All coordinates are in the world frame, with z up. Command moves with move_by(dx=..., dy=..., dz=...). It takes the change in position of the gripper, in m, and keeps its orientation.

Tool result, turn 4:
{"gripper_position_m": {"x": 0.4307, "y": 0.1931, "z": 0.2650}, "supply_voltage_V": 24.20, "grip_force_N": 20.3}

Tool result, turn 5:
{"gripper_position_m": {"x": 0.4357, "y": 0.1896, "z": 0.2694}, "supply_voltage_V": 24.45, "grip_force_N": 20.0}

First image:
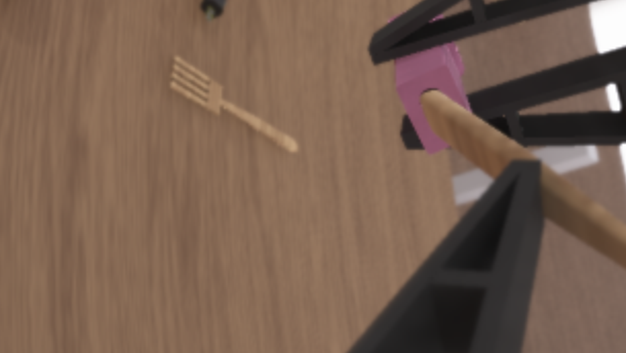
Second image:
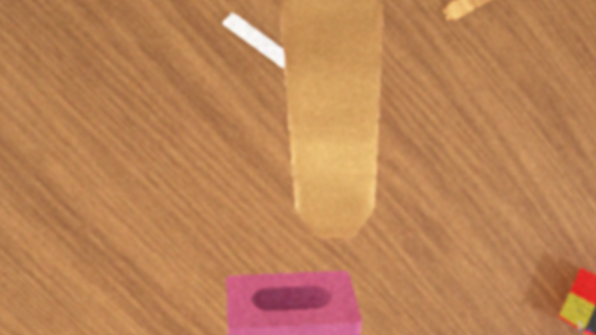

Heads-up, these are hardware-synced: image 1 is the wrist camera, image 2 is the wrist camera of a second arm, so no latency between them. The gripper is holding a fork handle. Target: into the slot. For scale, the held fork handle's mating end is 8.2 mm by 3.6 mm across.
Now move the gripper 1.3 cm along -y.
move_by(dx=0.0000, dy=-0.0130, dz=0.0000)

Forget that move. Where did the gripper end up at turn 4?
{"x": 0.4307, "y": 0.1931, "z": 0.2650}
